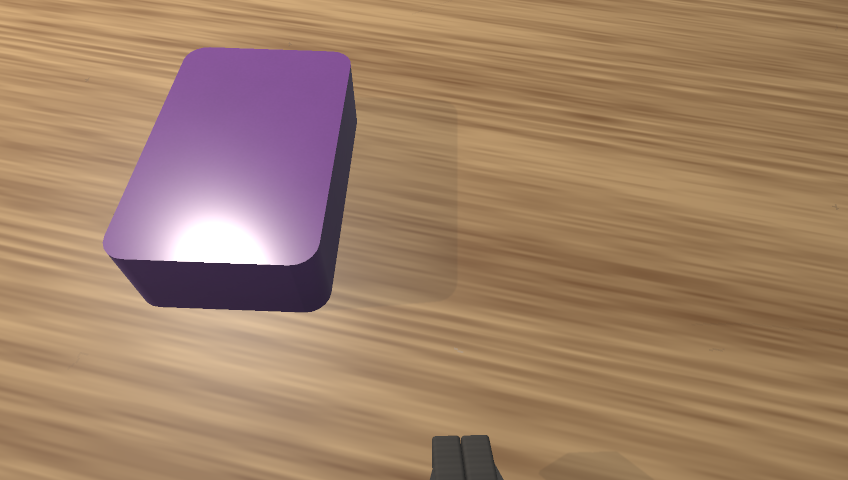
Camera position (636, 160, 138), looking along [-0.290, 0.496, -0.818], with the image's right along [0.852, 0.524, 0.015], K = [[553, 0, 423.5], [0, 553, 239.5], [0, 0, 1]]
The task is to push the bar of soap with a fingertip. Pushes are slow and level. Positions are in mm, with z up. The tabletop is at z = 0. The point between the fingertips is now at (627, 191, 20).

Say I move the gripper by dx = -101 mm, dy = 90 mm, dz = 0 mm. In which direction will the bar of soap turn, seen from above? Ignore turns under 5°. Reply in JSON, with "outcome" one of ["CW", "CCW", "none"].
{"outcome": "CCW"}

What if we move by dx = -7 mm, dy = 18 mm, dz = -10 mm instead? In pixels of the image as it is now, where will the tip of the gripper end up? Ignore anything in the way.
(467, 376)

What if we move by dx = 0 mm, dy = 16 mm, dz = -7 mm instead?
(492, 394)
